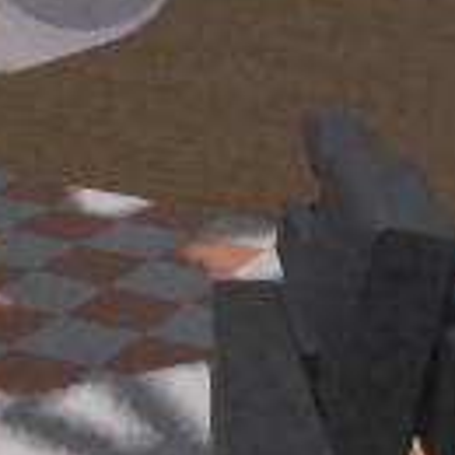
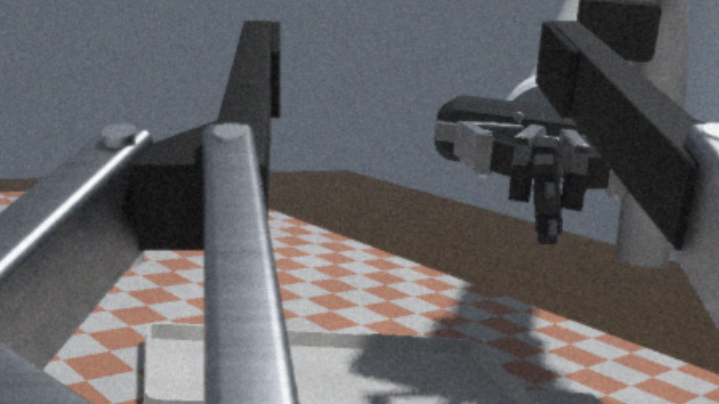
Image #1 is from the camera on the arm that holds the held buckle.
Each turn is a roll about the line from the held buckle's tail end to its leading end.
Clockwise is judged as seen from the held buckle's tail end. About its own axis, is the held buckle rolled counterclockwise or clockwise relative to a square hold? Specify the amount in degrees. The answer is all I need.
10° clockwise
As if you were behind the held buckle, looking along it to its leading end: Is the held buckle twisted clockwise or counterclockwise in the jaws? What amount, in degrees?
10° clockwise
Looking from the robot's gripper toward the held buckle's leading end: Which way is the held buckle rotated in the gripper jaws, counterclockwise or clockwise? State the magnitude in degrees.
10° clockwise
